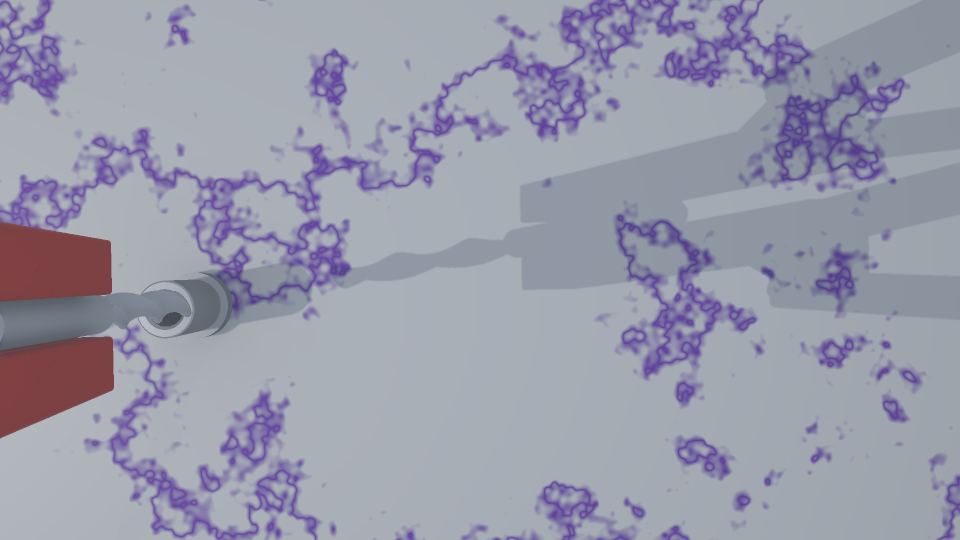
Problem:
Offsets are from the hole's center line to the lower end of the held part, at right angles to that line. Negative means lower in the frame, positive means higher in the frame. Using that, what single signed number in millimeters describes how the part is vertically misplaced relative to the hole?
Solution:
+0.8 mm
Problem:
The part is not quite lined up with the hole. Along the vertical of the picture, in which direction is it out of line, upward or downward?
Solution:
Upward
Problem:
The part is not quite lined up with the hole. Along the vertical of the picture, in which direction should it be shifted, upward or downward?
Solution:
Downward
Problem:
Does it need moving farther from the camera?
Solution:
Yes.
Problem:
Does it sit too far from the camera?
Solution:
No.
